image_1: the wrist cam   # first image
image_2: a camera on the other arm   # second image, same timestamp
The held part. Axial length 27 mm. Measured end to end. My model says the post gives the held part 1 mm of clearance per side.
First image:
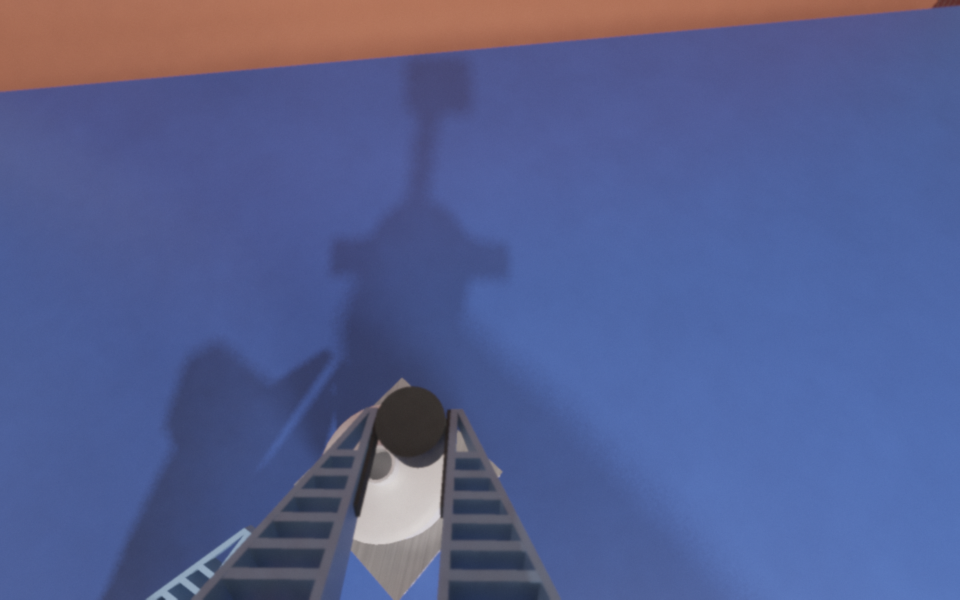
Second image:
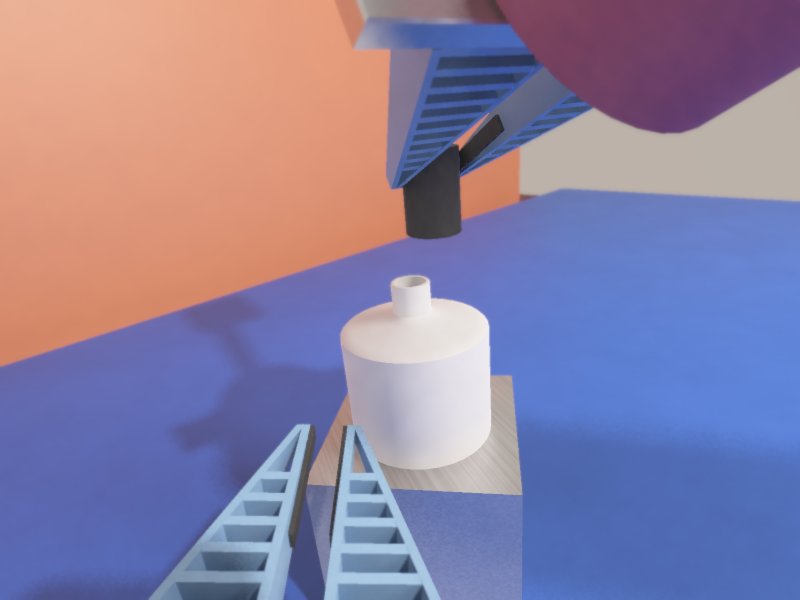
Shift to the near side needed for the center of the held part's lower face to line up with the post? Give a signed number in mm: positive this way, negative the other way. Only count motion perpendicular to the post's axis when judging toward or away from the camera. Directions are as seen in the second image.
+13.7

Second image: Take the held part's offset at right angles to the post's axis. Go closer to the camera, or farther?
Closer.

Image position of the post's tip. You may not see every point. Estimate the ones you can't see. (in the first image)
[377, 463]

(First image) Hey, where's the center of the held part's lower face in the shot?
[419, 437]

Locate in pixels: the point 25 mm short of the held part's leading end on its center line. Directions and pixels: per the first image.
[411, 421]

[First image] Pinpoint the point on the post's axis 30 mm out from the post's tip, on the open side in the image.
[356, 450]

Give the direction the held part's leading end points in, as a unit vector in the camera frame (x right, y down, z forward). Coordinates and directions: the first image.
[-0.03, 0.45, 0.89]

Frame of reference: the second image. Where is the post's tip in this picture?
[409, 281]

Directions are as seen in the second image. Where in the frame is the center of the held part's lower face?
[433, 232]

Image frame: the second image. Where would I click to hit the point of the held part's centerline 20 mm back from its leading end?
[430, 170]

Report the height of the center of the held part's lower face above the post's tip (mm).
11.7 mm

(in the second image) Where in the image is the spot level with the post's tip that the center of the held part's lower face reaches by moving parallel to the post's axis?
[436, 266]

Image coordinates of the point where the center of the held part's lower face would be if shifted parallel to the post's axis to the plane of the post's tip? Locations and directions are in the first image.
[423, 443]
